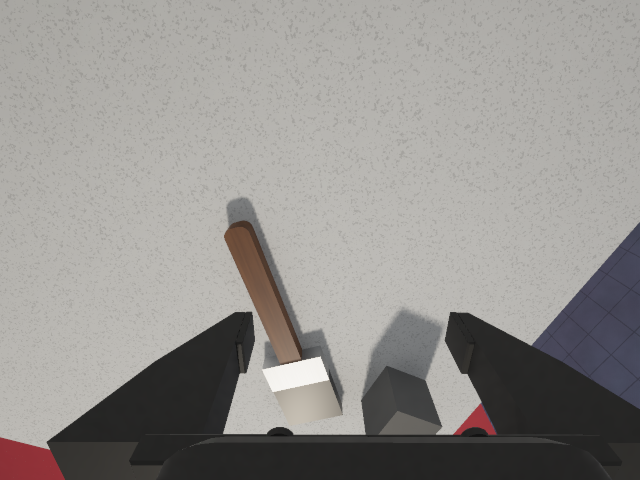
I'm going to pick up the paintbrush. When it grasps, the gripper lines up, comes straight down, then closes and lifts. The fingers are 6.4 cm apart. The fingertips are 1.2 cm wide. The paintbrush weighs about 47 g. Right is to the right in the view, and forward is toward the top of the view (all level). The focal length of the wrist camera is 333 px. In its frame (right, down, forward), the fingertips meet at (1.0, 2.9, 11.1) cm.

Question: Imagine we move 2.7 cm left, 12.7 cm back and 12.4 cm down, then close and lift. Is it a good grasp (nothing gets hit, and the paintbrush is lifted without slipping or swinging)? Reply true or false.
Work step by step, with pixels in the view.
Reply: Open fingertips: (260, 353) and (337, 353)
Their height above the table: 0.5 cm
Way in: clear.
The fingers overlap it by 0.8 cm from their tips.
Width at the pads: 3.8 cm
Once gripped, the pads press on it about 15° from head-on.
Weight: about 47 g
Center of mass: (290, 353), 0.7 cm horizontally from the middle of where it's gripped
The pads can hold that.
Answer: true

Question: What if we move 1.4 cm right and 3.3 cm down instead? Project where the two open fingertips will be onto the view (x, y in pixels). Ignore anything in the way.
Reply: (302, 275) and (453, 275)

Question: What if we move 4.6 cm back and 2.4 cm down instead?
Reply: (271, 374) and (412, 374)
